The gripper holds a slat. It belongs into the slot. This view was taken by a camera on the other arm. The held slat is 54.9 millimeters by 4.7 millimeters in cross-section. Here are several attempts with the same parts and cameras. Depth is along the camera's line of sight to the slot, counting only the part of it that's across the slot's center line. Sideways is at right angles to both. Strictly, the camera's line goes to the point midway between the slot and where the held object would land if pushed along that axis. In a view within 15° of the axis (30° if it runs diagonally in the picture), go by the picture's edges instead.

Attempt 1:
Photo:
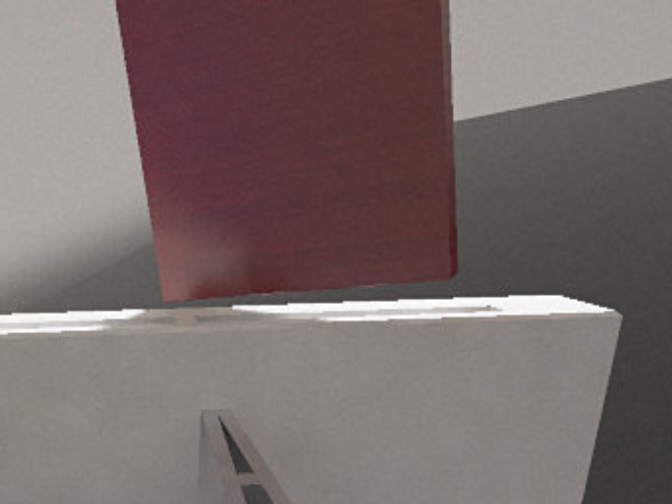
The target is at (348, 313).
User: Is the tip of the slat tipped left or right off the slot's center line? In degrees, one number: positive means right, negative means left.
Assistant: 10
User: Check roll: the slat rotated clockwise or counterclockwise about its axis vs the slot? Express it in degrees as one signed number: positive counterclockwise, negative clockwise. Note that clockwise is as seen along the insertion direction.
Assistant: -39
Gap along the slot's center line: 4.2 mm

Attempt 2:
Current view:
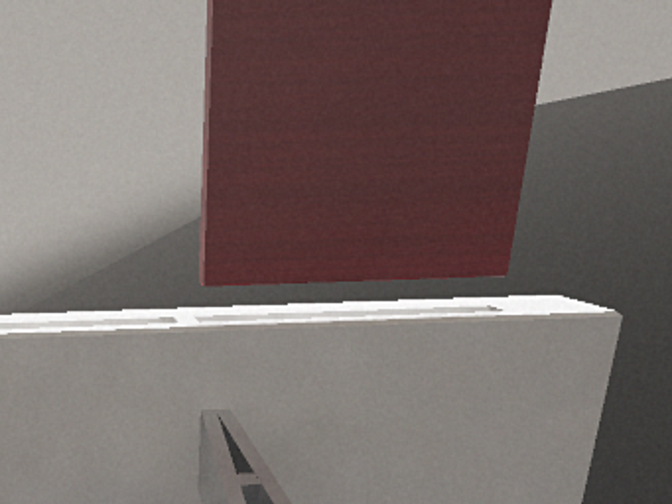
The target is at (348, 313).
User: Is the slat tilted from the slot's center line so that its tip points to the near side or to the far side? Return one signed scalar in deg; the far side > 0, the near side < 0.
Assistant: 0
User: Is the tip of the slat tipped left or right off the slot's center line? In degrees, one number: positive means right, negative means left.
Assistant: 0
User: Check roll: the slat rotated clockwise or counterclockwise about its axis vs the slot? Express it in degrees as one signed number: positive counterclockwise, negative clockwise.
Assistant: 0
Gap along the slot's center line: 6.2 mm

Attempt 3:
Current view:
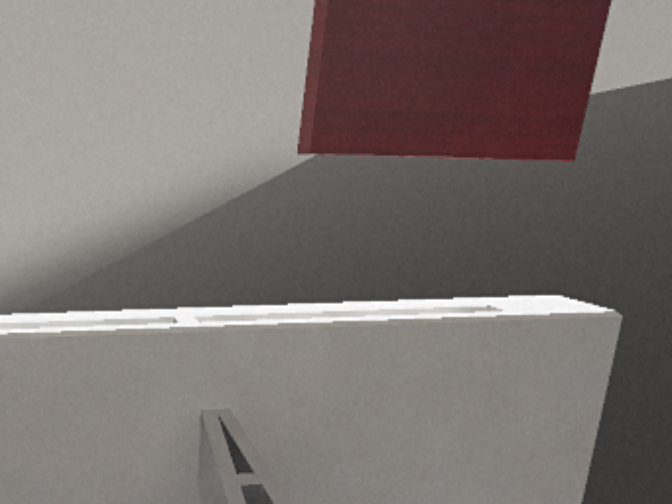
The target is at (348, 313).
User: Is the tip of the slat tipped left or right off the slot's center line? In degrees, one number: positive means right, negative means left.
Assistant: -3
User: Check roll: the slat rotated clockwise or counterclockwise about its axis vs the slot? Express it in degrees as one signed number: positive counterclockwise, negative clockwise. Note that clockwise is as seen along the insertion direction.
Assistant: 10
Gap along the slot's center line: 26.2 mm

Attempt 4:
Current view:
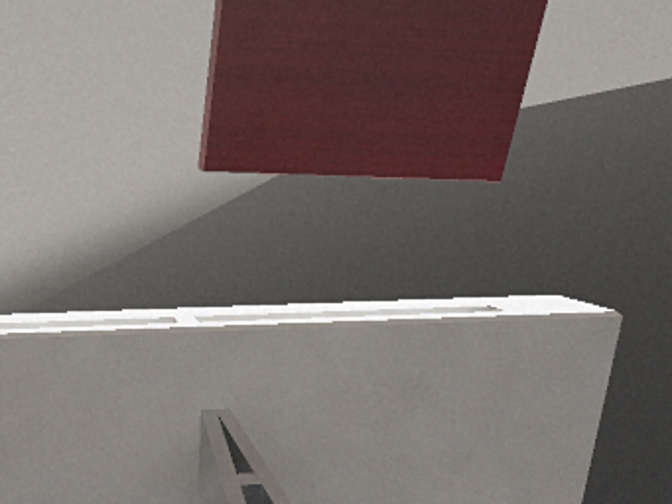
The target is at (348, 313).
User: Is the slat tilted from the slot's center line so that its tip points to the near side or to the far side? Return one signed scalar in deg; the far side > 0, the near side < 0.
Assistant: 4
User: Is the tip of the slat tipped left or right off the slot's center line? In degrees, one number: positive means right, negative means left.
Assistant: -5
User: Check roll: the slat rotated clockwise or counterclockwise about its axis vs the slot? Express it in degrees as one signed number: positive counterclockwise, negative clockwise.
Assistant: 2
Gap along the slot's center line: 23.7 mm

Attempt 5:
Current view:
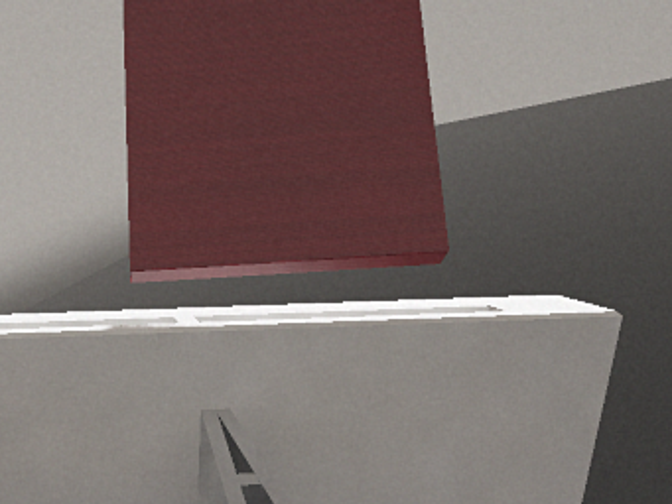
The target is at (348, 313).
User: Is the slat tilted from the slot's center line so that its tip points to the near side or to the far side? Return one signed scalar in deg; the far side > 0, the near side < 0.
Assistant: -33
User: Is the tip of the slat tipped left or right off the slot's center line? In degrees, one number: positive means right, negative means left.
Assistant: 8
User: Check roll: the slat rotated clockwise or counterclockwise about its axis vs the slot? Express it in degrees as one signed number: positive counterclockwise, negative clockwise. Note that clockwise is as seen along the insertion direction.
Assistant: -9
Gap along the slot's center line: 8.8 mm

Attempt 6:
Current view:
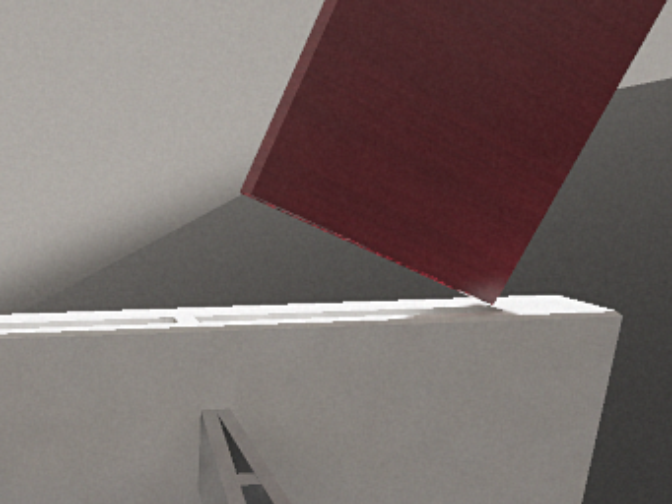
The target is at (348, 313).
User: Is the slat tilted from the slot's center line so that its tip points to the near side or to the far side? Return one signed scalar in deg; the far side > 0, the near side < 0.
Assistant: -9
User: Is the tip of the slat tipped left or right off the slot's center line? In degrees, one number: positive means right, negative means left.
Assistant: -22
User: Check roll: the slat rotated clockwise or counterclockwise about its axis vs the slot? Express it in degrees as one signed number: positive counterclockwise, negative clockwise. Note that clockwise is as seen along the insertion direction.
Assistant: 10
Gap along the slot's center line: 10.9 mm

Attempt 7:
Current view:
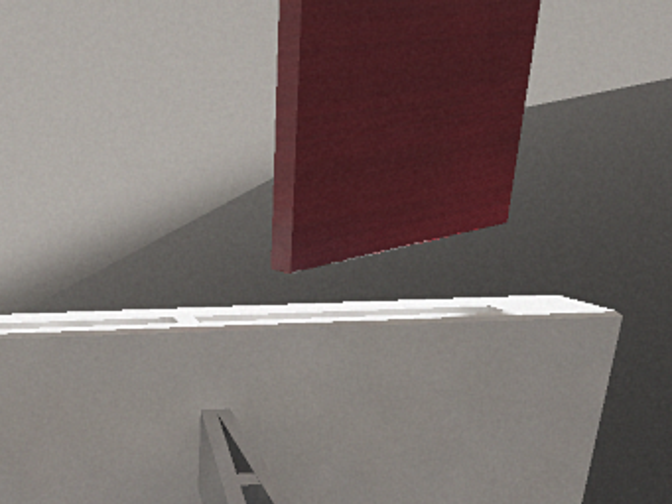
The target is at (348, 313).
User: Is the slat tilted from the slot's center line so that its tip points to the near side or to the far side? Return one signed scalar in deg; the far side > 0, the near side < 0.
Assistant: 6
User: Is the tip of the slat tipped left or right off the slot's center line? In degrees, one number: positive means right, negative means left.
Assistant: 1
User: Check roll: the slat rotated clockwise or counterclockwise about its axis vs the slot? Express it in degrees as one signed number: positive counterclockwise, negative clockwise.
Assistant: 27
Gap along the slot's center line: 11.8 mm

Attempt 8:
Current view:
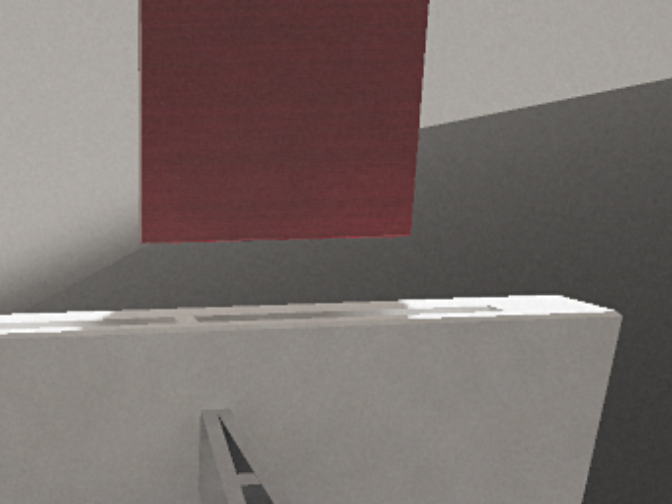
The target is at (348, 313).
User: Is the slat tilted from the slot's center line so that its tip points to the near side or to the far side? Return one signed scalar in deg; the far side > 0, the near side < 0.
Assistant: -6
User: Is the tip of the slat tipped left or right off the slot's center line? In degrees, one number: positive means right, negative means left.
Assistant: 2
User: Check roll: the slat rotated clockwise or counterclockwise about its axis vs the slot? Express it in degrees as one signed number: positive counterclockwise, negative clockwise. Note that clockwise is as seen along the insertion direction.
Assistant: 0
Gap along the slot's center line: 11.3 mm
